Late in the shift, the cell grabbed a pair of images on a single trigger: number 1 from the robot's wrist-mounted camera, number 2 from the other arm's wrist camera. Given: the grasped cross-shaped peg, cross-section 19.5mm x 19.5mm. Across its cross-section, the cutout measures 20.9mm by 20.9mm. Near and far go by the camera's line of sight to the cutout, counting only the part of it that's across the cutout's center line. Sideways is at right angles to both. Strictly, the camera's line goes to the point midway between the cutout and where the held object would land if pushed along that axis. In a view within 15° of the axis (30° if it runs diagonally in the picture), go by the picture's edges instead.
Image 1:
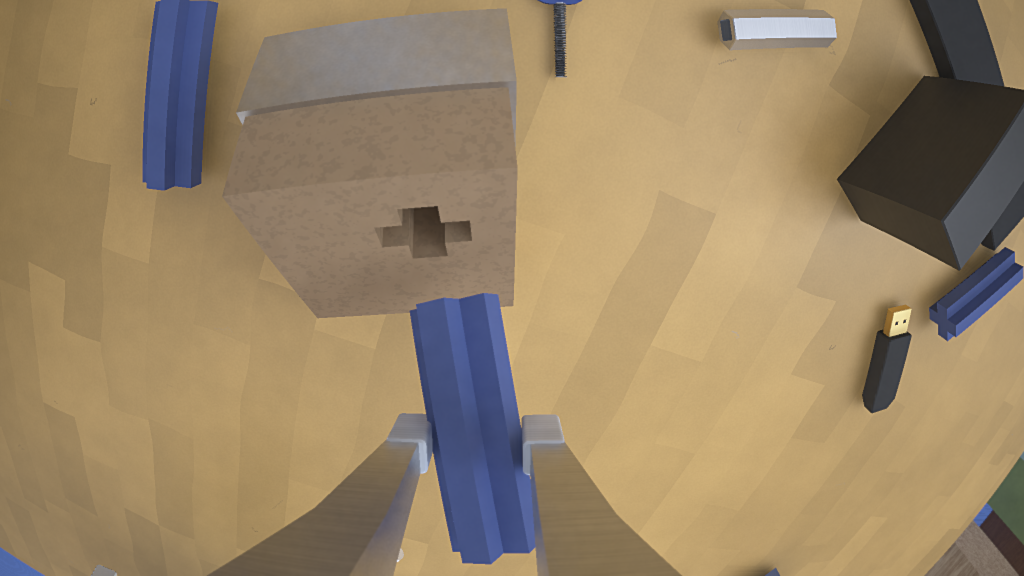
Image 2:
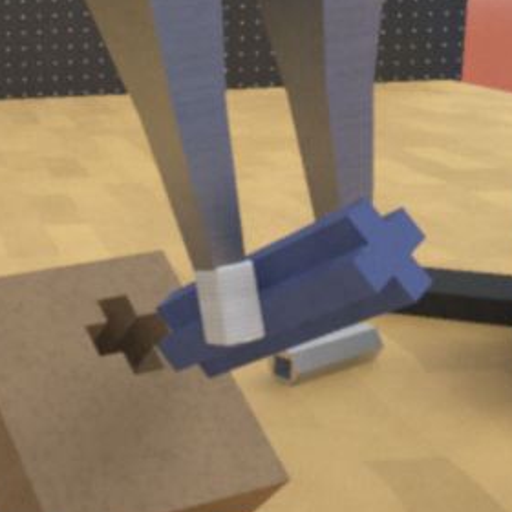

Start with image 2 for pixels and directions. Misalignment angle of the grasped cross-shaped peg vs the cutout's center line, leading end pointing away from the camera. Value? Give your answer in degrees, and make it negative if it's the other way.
+5
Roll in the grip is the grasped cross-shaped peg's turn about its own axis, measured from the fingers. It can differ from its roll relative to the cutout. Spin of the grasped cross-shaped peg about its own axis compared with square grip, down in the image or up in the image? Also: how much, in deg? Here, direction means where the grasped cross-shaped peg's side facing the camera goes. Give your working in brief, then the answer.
Across its leading end, its midline runs from (163, 300) to (217, 370)
Square in the fingers, that would run from (176, 293) to (205, 377)
So it's rolled about 25° down in the image
Final answer: down, 25°
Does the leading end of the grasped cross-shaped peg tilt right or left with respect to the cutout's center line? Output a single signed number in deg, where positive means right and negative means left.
-18
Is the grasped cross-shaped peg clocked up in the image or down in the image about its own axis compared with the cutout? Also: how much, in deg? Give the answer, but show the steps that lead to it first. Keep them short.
Across its leading end, its midline runs from (163, 300) to (217, 370)
Matched to the cutout, that would run from (177, 293) to (203, 377)
So it's rolled about 27° down in the image
Final answer: down, 27°
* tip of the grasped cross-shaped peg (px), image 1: (453, 302)
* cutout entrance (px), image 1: (424, 234)
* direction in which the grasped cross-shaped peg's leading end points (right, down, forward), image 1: [-0.17, -0.97, 0.14]
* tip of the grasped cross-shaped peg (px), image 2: (190, 335)
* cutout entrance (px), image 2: (130, 333)
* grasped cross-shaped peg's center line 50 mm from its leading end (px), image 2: (359, 262)
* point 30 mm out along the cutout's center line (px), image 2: (184, 259)
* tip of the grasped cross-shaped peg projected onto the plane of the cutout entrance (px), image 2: (167, 364)
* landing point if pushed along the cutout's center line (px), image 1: (451, 253)
